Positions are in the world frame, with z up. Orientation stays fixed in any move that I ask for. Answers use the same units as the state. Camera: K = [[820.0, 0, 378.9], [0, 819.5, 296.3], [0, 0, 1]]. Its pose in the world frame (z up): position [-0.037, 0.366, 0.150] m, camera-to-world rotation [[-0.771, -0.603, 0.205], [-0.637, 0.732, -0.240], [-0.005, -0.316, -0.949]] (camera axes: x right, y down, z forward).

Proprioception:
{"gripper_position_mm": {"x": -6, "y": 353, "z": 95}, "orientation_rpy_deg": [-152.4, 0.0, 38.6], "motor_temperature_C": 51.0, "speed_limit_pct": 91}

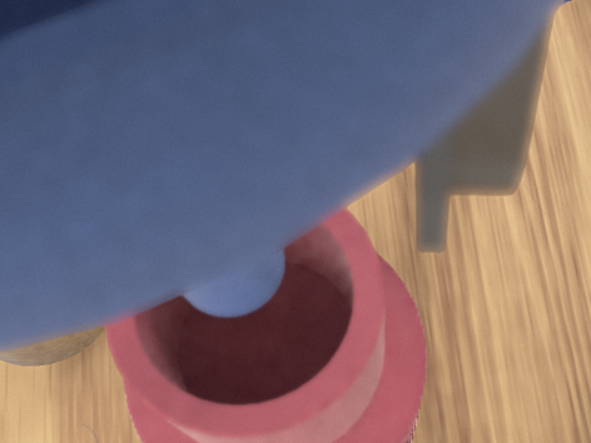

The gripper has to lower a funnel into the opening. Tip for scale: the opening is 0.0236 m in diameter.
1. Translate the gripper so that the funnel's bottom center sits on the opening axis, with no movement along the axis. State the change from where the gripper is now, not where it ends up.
{"x": -2, "y": 1, "z": 0}
